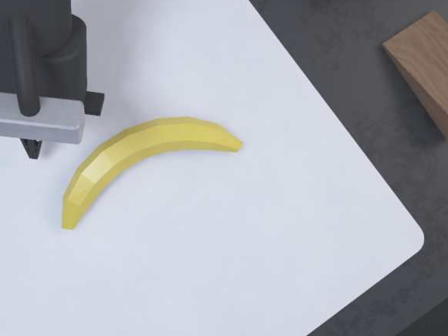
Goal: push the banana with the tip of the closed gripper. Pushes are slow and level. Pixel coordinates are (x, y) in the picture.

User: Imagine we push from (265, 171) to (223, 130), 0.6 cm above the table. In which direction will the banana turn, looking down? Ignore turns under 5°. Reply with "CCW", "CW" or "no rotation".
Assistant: CCW
